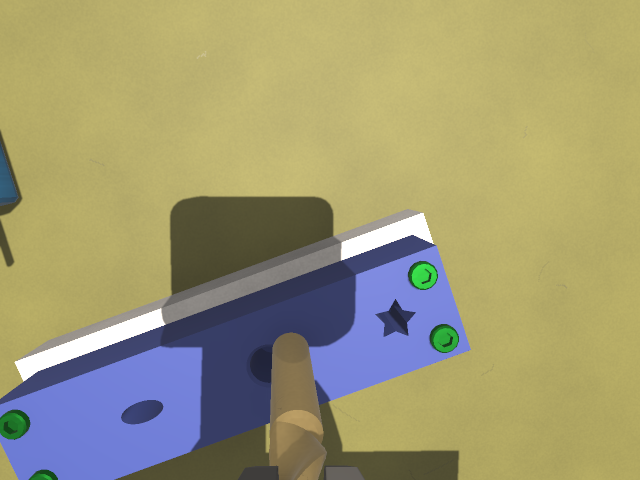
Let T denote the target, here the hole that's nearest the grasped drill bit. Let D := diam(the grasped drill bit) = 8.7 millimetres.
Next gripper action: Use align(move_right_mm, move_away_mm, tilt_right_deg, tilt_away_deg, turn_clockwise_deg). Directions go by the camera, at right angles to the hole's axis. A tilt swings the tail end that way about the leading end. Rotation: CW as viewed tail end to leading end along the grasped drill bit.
align(-4.8, 4.8, -2, -1, 0)
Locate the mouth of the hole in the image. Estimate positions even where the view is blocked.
[268, 366]
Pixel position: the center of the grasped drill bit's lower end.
[290, 348]
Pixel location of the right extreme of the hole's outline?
[287, 367]
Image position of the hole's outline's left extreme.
[249, 364]
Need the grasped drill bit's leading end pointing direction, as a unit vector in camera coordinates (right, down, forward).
[-0.08, -0.14, 0.99]
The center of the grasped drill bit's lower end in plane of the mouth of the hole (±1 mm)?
Yes
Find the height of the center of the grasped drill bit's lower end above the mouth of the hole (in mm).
0.3 mm
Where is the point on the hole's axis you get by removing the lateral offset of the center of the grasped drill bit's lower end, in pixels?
[268, 366]
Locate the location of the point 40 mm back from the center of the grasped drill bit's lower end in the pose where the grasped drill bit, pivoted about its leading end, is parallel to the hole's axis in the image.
[287, 443]
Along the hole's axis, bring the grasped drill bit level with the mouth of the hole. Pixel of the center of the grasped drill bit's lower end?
[290, 348]
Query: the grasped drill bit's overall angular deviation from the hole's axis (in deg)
3°
